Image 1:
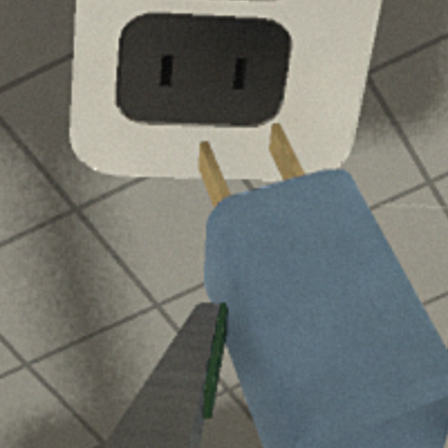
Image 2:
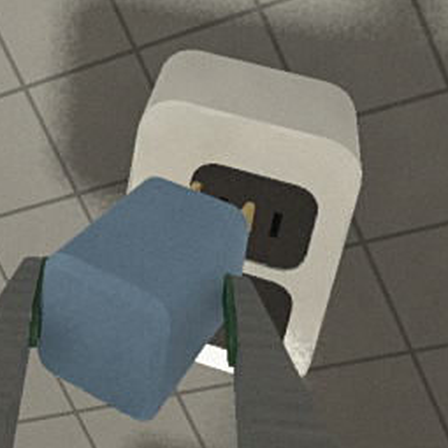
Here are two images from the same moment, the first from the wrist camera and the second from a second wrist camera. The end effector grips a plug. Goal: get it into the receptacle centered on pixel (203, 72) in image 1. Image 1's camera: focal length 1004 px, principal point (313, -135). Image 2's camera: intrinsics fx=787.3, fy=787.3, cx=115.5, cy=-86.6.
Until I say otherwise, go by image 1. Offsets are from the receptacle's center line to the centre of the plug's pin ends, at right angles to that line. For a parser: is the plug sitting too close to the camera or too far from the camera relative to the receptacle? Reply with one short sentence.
It is too far from the camera.
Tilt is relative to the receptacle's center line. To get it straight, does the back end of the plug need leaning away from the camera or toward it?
Toward the camera
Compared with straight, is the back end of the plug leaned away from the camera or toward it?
Away from the camera
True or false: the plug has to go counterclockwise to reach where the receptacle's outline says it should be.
False.
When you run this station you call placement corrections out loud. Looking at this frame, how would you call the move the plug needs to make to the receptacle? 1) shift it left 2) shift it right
1
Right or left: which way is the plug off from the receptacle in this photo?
It's off to the right.
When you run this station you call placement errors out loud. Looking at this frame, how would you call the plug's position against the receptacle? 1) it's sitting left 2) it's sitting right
2
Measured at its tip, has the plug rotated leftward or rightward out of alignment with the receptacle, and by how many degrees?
Leftward, 16°
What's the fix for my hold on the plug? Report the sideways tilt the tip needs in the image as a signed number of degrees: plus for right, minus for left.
16°
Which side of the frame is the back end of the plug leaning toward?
Right
